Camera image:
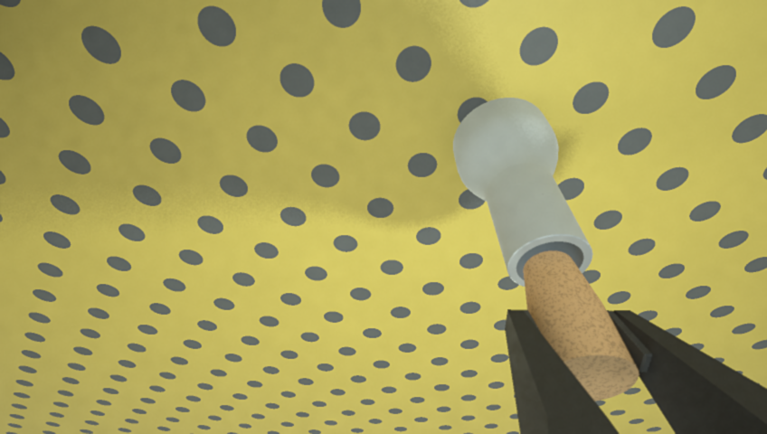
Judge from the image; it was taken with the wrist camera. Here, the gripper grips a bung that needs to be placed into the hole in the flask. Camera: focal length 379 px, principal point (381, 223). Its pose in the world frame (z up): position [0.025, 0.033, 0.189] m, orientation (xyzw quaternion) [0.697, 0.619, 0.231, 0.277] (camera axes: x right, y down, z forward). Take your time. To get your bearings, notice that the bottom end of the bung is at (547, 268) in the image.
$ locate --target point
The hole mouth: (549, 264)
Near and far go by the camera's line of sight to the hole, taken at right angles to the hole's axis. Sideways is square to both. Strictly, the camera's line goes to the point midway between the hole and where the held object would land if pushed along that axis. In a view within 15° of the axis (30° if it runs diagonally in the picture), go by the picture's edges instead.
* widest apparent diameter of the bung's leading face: 51 px
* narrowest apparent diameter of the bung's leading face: 32 px
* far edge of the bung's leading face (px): (553, 282)
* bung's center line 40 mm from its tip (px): (583, 365)
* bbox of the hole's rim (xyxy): [516, 241, 583, 284]
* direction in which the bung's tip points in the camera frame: [0.08, -0.62, 0.78]
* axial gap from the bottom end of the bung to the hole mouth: 2 mm
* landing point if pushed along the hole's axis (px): (546, 263)
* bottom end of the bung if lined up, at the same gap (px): (551, 268)
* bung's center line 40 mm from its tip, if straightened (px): (588, 369)
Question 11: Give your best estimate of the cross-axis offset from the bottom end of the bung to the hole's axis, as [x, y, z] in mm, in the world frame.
[0.3, 1.2, 0.0]
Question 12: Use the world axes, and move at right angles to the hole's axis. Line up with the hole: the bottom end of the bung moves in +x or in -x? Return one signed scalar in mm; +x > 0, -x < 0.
0
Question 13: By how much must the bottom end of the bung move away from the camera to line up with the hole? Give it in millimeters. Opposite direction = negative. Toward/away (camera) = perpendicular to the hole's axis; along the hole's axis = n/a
1
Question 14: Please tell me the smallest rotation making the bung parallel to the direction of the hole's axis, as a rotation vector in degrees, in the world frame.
[-3, 4, 0]
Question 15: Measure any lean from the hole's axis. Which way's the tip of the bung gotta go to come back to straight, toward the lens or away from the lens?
Toward
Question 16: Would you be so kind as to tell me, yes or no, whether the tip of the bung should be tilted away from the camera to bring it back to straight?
No
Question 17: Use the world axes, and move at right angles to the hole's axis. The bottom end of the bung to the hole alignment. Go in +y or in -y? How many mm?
+y, 1 mm
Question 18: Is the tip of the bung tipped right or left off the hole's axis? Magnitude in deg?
right, 1°
